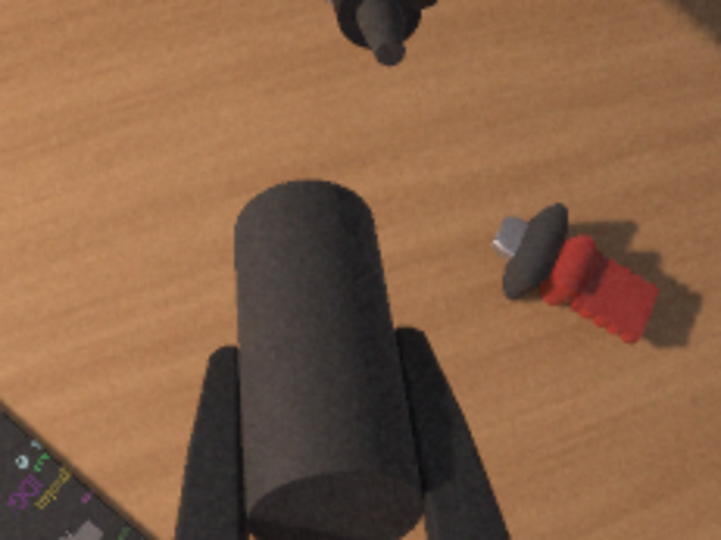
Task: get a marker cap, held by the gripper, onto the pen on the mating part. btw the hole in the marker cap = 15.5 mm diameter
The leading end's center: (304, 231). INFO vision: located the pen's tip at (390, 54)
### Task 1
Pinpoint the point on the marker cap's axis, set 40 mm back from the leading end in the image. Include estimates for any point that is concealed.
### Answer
(332, 486)
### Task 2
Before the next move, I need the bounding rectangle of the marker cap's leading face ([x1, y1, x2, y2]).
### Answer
[233, 177, 374, 279]
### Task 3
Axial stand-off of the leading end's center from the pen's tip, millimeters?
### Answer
22.8 mm
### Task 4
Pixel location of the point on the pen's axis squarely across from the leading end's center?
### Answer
(415, 152)
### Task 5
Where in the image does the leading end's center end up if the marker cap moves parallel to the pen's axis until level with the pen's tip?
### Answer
(292, 128)
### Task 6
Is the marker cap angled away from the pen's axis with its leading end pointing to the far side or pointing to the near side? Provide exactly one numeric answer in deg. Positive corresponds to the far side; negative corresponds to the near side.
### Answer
0.0
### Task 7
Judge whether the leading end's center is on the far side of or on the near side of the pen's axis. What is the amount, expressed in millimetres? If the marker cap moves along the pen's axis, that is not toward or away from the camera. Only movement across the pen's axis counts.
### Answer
far side, 10.5 mm
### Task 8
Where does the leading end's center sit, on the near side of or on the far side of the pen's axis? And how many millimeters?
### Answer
far side, 10.5 mm
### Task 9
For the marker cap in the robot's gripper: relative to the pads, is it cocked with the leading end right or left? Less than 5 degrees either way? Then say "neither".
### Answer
neither
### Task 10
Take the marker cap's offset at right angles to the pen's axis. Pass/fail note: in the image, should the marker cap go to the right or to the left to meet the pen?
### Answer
To the right
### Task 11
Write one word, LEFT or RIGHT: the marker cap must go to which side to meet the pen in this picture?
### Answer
RIGHT
